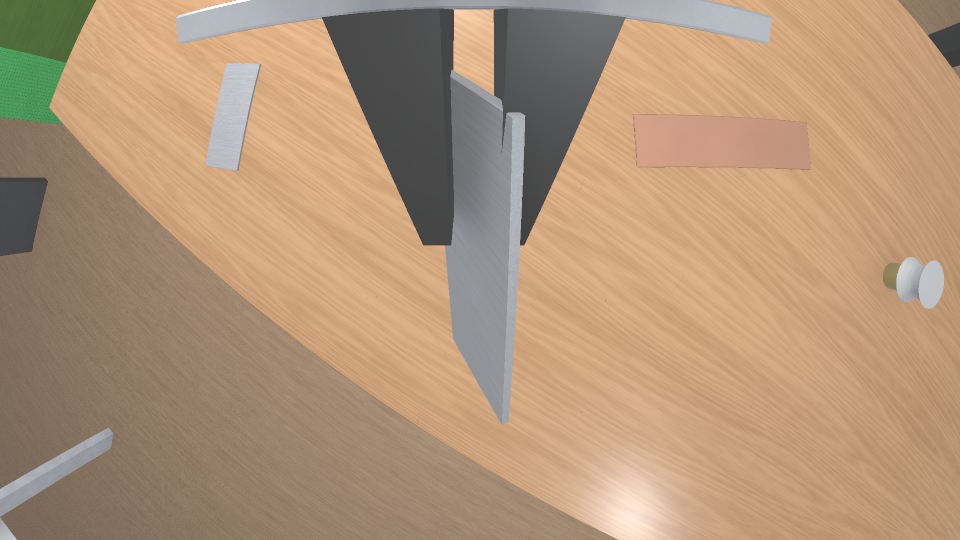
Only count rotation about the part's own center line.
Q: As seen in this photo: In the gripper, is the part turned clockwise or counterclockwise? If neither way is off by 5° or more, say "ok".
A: Counterclockwise
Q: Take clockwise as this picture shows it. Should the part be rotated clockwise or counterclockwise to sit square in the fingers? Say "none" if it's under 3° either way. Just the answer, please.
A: Clockwise
